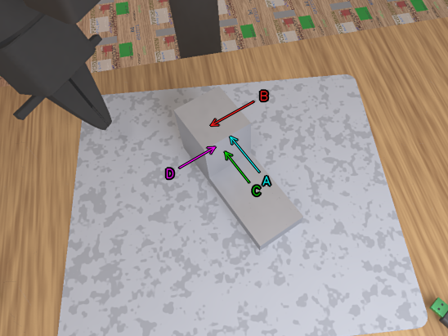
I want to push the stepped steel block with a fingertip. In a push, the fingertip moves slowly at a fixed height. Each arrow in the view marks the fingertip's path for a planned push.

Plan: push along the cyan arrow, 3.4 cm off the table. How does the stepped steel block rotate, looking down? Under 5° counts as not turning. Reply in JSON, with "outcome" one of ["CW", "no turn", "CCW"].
{"outcome": "CCW"}
